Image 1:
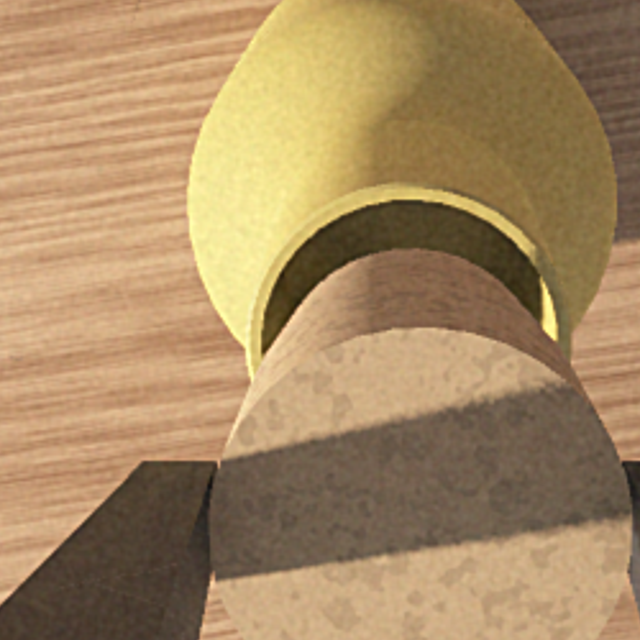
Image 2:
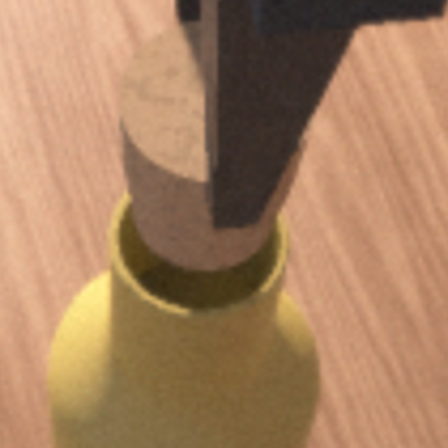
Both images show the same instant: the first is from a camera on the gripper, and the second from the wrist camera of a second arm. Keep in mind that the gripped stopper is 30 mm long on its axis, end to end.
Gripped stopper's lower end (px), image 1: (410, 377)
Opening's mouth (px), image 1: (409, 343)
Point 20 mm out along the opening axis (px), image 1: (413, 427)
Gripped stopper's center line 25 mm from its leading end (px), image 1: (418, 501)
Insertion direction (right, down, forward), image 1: [0.00, -0.18, 0.98]
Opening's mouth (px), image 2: (199, 238)
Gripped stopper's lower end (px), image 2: (203, 208)
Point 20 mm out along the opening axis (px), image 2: (206, 171)
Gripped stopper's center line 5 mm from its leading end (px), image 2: (205, 191)
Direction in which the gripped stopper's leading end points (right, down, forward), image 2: [-0.01, 0.42, 0.91]
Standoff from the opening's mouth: 9 mm
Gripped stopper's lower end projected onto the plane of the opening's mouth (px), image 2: (200, 238)
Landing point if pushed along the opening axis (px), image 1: (409, 342)

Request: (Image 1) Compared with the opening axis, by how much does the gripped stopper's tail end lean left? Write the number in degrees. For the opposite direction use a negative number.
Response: 0

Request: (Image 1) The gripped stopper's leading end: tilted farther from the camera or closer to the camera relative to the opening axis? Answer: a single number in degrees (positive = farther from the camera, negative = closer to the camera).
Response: 0
